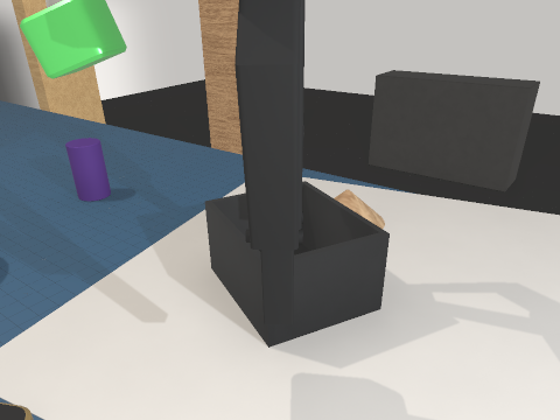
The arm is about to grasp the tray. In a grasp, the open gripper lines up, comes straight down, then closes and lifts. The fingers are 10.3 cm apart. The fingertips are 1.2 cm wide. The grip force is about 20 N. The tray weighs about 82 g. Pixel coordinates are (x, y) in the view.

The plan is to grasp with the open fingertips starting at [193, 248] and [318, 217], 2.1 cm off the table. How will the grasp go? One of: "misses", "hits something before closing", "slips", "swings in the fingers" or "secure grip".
secure grip
